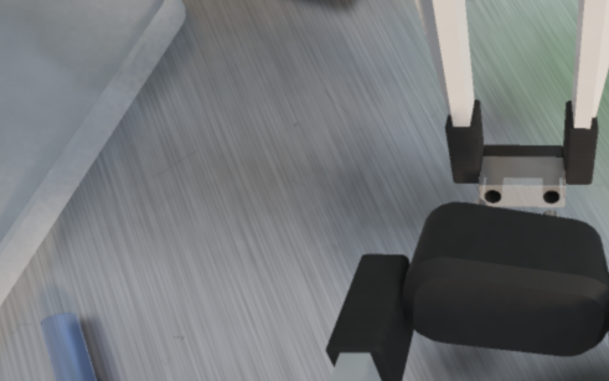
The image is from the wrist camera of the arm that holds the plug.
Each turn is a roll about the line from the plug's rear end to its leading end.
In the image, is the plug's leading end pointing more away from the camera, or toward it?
Away
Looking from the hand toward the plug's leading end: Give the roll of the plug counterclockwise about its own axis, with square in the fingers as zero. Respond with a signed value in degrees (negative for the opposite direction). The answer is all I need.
-10
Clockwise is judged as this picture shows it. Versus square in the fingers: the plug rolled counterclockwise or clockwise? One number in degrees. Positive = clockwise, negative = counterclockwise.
10
